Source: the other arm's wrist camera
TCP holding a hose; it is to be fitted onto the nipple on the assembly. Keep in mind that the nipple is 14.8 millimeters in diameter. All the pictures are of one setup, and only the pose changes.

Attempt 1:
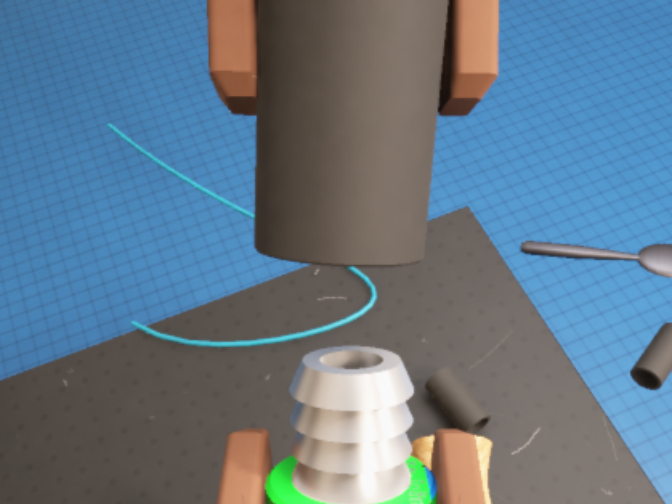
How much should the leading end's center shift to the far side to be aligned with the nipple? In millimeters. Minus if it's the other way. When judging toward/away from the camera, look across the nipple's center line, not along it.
-2
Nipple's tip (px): (351, 359)
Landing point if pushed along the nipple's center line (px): (339, 353)

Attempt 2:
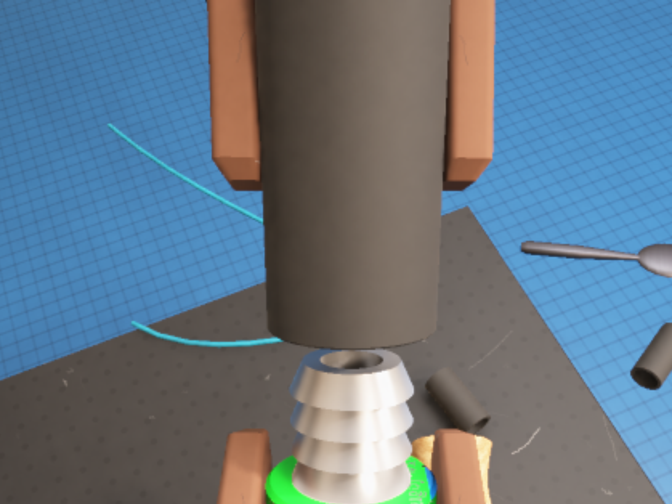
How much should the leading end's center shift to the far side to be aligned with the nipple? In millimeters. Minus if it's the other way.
0
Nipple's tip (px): (351, 359)
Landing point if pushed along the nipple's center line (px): (351, 359)

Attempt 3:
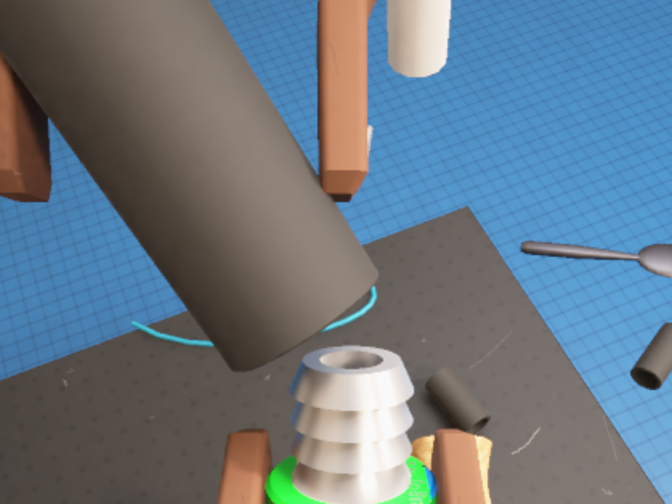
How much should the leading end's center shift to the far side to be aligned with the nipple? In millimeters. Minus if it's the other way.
3
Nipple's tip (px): (351, 359)
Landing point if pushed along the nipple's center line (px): (306, 366)

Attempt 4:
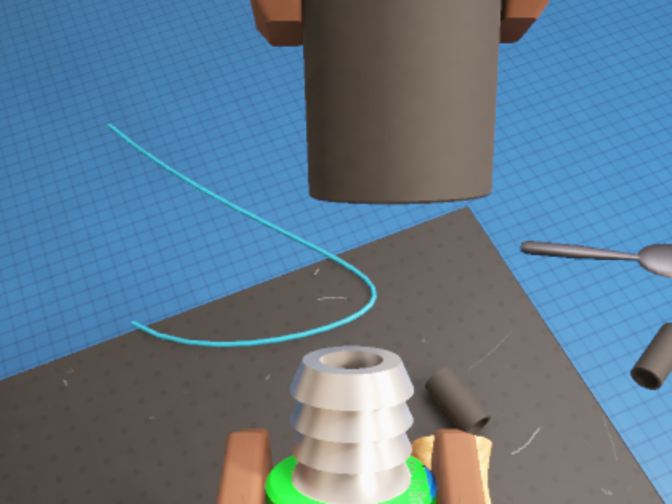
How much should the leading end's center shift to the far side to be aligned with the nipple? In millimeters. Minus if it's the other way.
1
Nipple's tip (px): (351, 359)
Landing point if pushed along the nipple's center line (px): (395, 362)

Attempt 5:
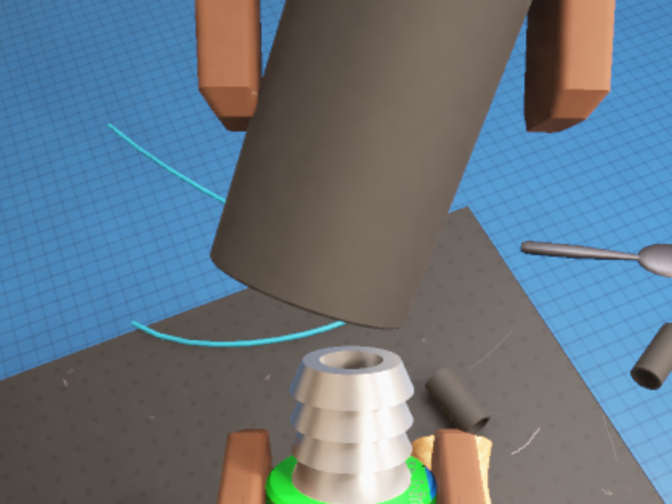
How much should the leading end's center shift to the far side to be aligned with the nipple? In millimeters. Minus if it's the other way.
13
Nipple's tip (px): (351, 359)
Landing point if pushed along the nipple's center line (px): (310, 395)

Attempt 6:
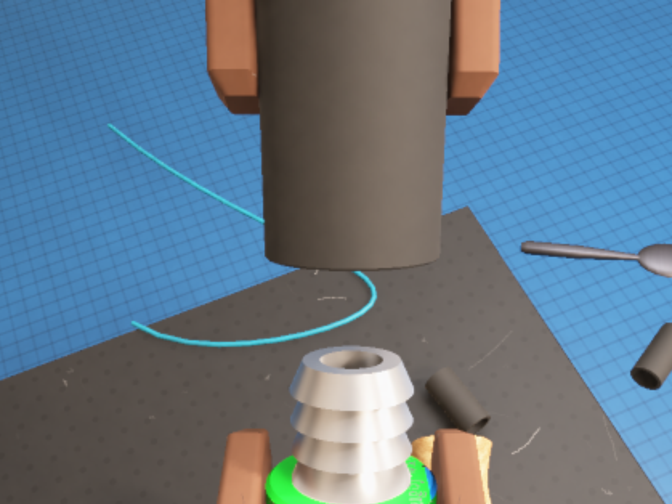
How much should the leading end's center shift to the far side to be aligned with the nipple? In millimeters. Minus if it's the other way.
0
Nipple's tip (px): (351, 359)
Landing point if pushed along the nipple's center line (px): (351, 359)

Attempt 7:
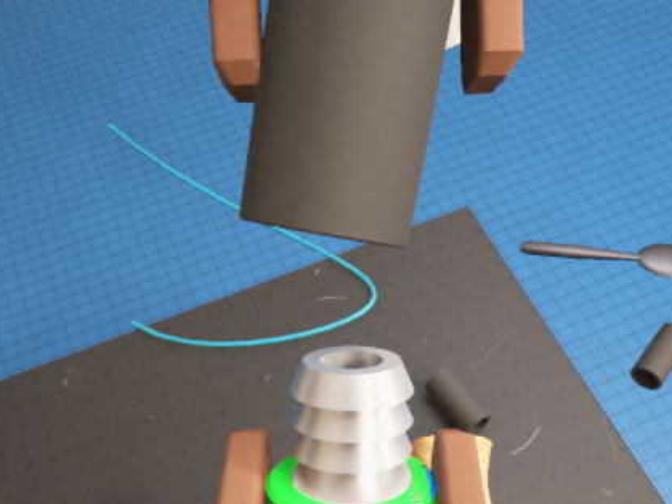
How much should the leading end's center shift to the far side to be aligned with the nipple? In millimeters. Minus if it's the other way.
-3
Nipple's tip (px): (351, 359)
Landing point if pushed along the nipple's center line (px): (324, 353)

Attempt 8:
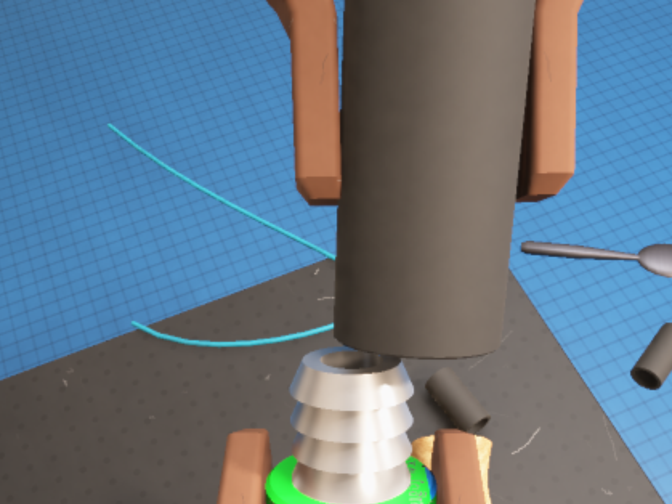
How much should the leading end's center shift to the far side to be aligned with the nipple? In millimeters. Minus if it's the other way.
-1
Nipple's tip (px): (351, 359)
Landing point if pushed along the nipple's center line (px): (415, 358)
